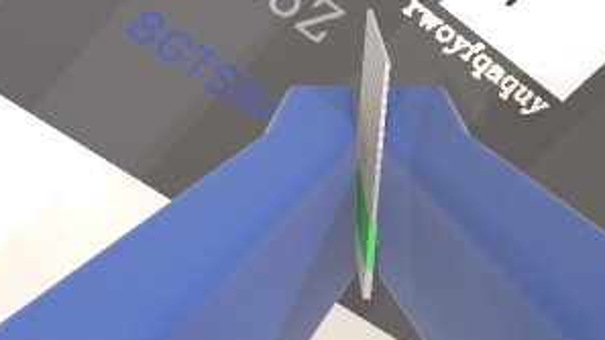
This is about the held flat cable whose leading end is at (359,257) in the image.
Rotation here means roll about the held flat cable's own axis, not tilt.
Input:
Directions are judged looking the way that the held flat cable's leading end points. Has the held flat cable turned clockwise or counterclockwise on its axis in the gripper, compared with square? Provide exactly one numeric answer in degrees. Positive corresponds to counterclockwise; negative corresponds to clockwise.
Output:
+5

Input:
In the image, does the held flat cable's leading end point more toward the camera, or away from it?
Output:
Away
